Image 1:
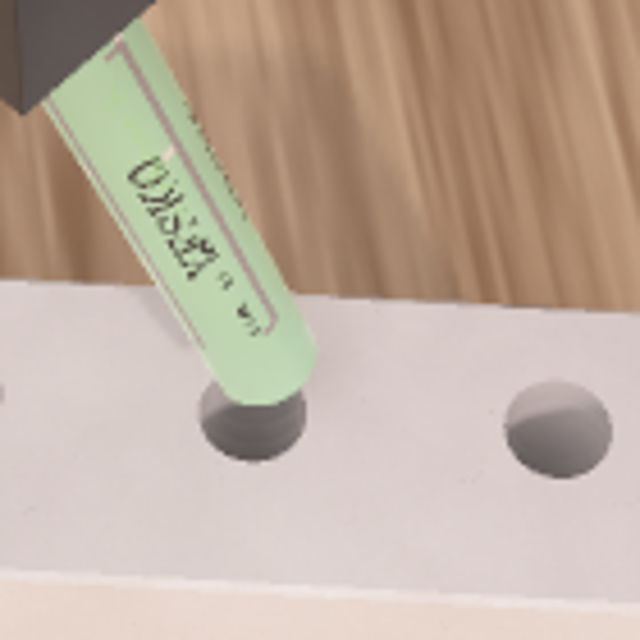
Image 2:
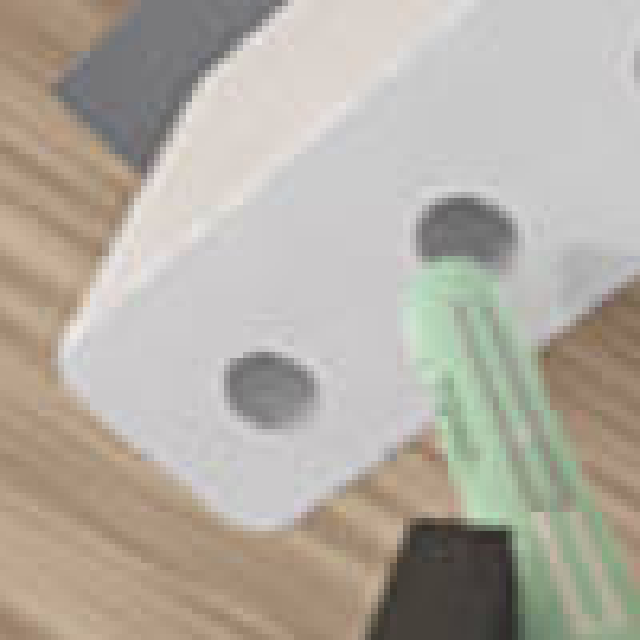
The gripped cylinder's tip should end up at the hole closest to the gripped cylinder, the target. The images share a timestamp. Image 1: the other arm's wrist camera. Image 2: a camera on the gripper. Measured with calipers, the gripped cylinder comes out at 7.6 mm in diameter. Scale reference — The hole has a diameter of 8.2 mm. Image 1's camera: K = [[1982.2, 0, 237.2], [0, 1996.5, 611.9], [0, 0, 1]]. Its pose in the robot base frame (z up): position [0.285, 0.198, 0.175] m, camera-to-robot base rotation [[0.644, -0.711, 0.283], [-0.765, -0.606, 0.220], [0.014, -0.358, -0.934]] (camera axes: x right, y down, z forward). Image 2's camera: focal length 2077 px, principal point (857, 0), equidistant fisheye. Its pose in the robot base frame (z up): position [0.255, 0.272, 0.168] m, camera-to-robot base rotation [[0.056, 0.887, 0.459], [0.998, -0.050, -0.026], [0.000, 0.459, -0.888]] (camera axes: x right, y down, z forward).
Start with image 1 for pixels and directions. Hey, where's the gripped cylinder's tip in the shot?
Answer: (266, 360)
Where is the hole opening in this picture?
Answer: (252, 412)
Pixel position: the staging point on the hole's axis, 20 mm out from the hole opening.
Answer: (259, 274)
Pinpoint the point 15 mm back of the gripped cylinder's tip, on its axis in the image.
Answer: (193, 236)
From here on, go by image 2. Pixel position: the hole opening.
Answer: (467, 242)
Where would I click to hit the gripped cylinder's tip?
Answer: (454, 306)
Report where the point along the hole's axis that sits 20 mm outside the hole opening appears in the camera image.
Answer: (421, 409)
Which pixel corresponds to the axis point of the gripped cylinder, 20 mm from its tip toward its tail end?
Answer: (504, 438)
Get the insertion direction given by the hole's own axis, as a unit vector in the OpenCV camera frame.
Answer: [0.00, -0.46, 0.89]
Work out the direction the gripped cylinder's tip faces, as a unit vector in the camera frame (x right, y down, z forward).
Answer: [-0.33, -0.29, 0.90]
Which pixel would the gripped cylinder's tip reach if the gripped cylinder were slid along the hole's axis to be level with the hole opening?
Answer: (468, 255)
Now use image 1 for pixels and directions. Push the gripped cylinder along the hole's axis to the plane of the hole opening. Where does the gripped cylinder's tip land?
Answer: (264, 402)
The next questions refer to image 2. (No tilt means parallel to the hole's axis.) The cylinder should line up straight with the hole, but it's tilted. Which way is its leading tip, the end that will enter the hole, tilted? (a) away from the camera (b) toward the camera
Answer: a
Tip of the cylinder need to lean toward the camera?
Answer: Yes
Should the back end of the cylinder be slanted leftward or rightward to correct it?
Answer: It should be slanted leftward.
